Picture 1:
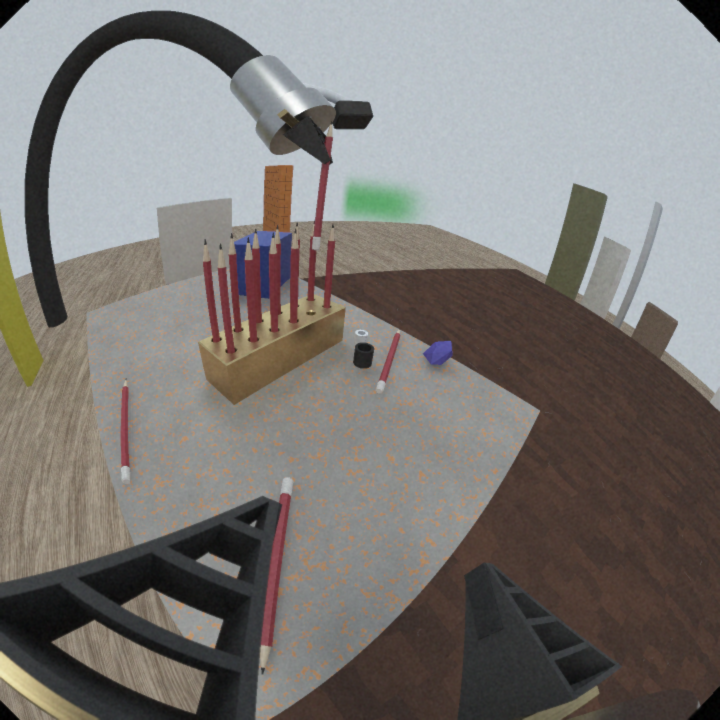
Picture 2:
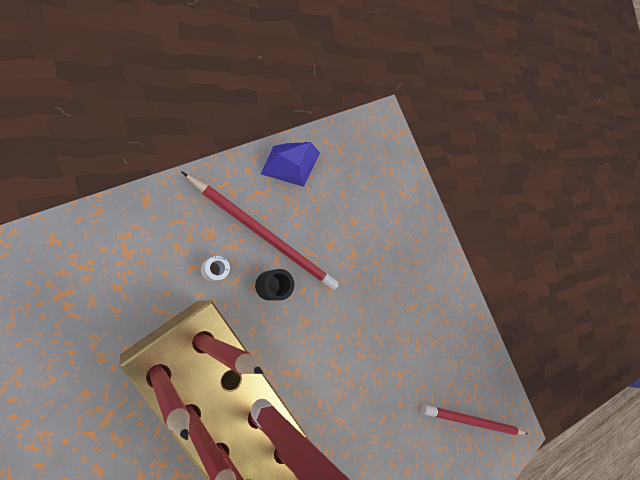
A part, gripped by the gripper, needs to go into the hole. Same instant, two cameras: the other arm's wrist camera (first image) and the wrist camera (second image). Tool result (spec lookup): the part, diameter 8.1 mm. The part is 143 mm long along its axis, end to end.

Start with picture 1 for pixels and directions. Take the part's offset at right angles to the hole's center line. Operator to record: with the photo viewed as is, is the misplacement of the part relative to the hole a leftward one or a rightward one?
Rightward
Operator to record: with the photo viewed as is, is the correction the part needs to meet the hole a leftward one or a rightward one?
Leftward
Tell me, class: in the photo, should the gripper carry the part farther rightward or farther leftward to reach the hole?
It should carry it farther leftward.
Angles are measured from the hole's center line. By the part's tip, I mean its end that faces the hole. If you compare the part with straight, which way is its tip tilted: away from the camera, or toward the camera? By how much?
Toward the camera, 9 degrees
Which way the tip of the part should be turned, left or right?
It should be turned to the right.
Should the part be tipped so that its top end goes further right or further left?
left
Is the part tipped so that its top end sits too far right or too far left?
right
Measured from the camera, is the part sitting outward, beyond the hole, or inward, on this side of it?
Outward
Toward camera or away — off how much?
7.1 mm away from the camera.
